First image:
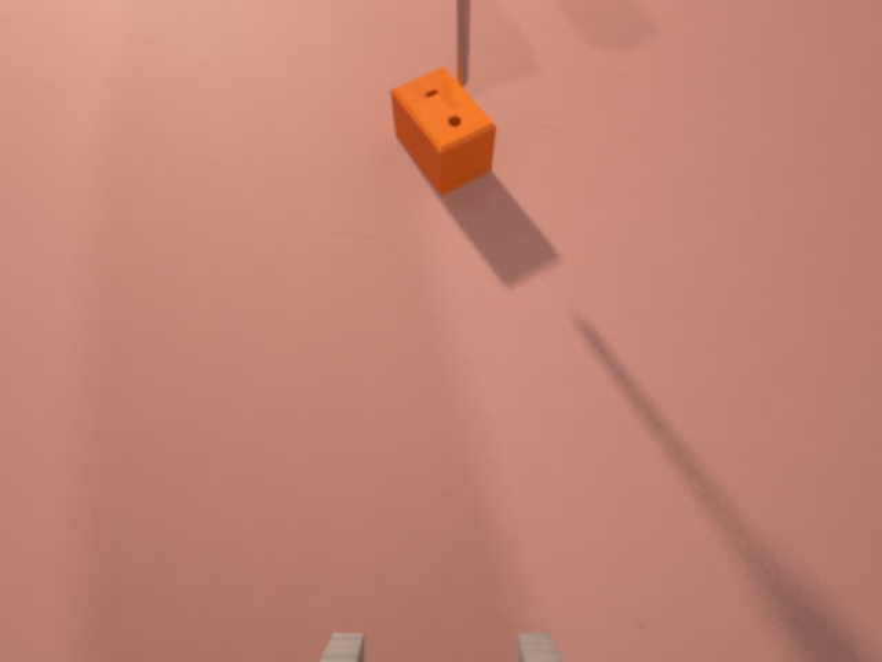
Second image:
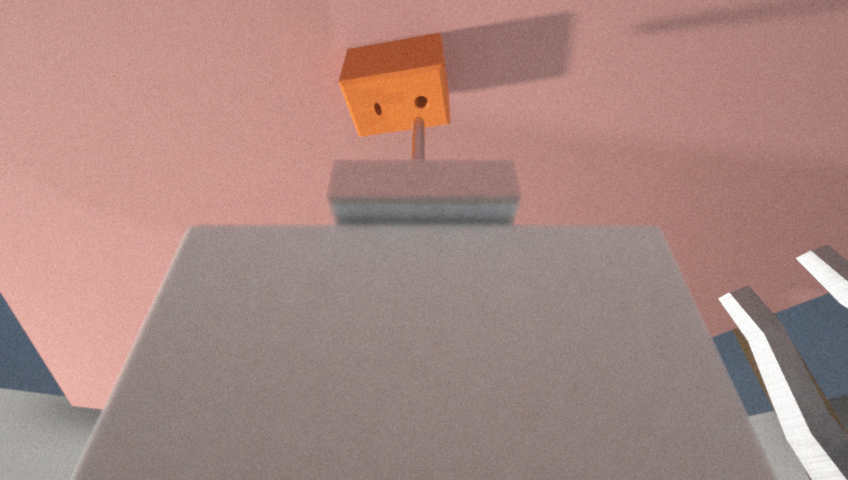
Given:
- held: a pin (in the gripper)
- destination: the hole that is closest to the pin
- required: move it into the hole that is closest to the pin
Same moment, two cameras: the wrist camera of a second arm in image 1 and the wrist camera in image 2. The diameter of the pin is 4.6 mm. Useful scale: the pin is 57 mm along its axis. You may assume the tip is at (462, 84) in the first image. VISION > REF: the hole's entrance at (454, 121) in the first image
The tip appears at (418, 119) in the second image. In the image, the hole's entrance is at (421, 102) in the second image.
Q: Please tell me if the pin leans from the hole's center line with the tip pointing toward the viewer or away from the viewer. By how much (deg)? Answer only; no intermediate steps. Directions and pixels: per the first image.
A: 1° away
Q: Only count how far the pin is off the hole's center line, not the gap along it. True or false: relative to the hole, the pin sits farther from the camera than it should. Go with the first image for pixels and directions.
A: True
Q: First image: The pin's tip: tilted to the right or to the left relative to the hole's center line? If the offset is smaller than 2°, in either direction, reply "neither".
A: neither
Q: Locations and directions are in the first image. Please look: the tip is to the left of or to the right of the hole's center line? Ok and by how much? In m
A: 0.0028 m right
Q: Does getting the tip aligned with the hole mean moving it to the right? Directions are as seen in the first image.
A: No
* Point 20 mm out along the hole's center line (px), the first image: (455, 79)
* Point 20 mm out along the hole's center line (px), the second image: (420, 132)
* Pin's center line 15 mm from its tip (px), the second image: (418, 145)
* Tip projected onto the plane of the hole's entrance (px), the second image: (419, 94)
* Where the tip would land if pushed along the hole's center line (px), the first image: (461, 117)
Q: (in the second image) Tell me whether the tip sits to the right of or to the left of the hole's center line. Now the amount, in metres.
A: 0.0009 m left
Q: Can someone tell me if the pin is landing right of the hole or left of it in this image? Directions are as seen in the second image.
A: It's landing left of it.
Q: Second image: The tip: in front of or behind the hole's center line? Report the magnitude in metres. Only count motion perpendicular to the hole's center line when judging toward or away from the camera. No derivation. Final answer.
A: 0.0033 m in front
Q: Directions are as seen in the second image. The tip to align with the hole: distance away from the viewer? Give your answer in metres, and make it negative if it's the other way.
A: 0.0033
